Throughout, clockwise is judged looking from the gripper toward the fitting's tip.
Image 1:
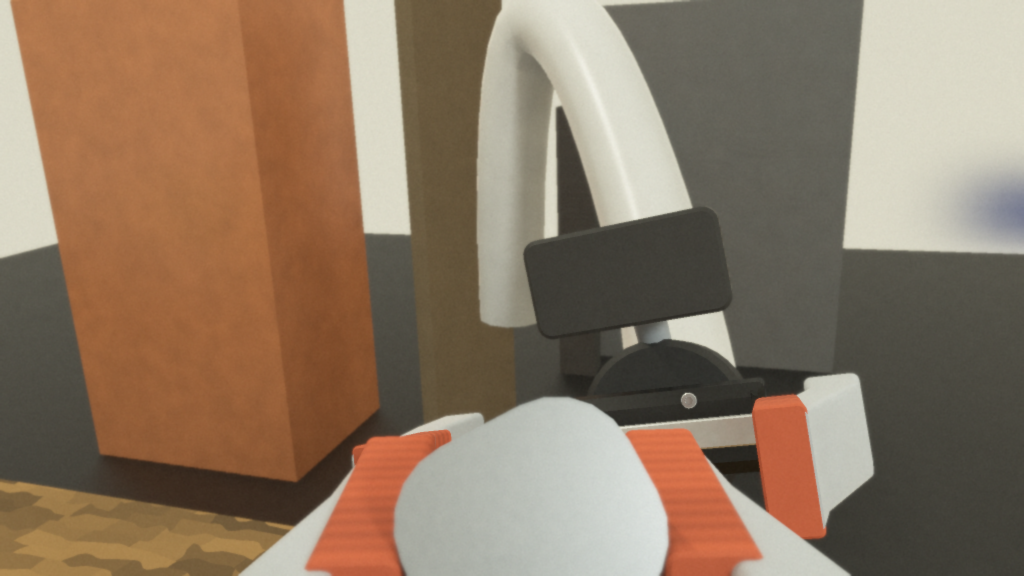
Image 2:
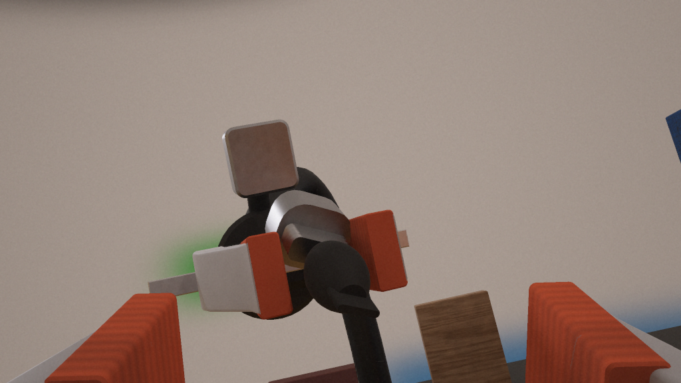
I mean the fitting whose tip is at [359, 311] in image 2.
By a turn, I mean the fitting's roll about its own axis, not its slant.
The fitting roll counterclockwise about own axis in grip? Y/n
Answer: Yes
